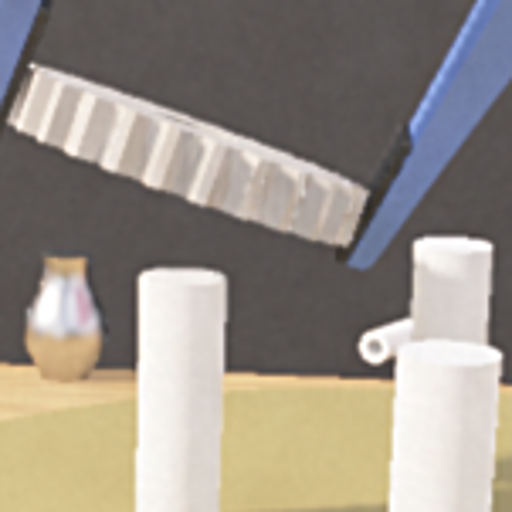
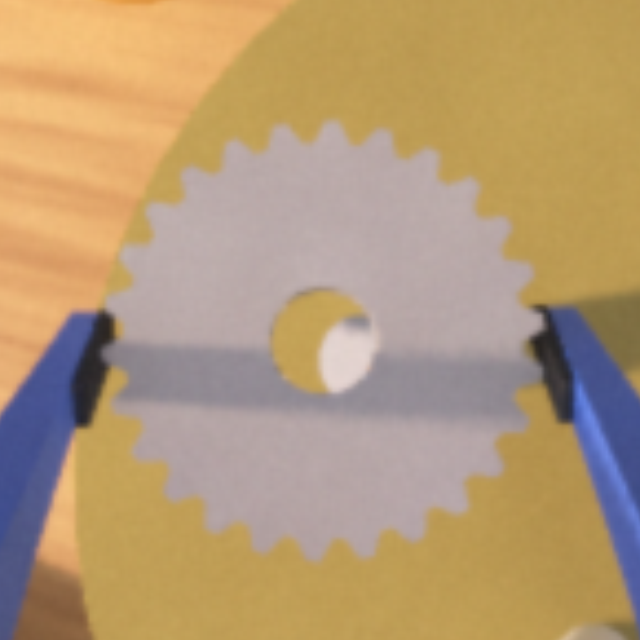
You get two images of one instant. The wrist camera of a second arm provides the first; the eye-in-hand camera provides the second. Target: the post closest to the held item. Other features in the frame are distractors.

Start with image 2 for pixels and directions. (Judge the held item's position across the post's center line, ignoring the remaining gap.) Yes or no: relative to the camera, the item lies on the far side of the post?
Yes
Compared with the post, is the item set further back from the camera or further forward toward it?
Further back
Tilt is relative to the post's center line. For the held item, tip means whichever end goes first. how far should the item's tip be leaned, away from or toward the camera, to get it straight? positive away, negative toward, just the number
-19°
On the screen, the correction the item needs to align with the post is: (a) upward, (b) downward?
(b) downward
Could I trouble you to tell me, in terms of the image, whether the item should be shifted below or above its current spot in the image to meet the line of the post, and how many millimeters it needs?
Below, 2 mm
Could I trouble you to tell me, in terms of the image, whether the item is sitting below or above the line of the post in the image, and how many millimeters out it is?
Above, 2 mm
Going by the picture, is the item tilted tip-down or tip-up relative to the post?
tip-down
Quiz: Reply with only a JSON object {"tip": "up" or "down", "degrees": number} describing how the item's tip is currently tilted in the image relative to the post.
{"tip": "down", "degrees": 2}
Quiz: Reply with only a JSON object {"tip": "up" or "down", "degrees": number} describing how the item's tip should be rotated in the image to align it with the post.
{"tip": "up", "degrees": 2}
